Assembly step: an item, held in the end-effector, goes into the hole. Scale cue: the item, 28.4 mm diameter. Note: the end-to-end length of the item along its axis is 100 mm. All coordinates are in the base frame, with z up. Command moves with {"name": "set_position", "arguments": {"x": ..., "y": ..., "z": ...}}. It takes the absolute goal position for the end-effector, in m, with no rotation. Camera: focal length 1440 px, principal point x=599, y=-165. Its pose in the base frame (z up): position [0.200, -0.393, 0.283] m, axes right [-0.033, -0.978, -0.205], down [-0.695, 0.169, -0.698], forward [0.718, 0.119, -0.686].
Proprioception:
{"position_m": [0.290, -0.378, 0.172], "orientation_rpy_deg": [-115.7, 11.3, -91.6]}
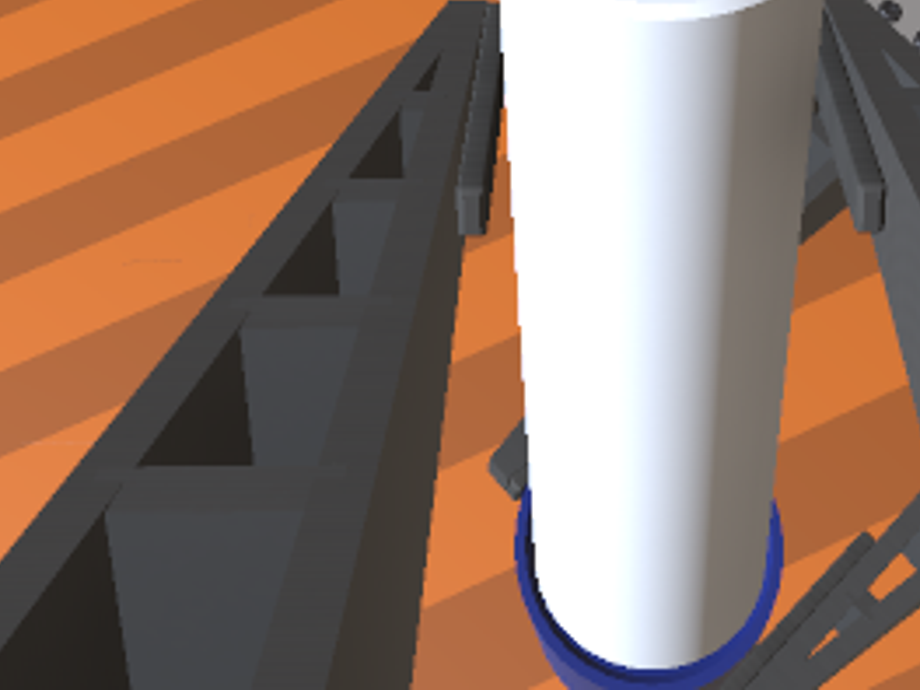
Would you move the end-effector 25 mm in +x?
{"name": "set_position", "arguments": {"x": 0.315, "y": -0.378, "z": 0.172}}
